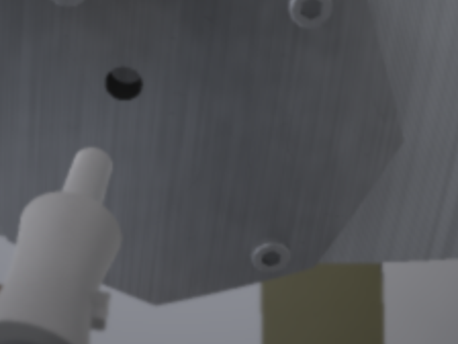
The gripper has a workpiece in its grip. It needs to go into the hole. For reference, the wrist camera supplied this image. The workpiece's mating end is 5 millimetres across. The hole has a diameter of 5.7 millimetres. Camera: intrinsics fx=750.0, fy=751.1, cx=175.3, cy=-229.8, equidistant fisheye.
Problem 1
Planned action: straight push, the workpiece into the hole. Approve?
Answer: Not yet. Swing the workpiece's tail end 2° right, pivoting on its tip. Shift the workpiece 2 mm right and 4 mm to the near side. Then guide it straight in.
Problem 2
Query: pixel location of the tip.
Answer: x=93, y=163
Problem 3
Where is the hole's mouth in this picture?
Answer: x=123, y=83
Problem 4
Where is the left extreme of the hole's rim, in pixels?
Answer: x=105, y=79
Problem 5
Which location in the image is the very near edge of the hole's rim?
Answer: x=127, y=67
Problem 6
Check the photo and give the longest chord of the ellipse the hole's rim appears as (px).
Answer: 38
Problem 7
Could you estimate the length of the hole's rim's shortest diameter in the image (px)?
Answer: 33
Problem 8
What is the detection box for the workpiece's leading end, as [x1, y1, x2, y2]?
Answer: [74, 146, 112, 178]
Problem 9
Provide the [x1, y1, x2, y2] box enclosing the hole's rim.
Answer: [104, 66, 142, 100]
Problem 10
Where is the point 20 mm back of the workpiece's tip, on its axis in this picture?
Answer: x=63, y=252
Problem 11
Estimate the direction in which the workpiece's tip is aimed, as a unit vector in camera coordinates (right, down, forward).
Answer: [0.06, -0.01, 1.00]
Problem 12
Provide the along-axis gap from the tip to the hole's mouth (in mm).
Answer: 19
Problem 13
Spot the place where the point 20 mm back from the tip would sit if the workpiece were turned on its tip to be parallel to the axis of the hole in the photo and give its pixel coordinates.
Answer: x=71, y=250
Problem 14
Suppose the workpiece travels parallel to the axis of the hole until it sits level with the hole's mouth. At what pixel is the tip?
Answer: x=108, y=104
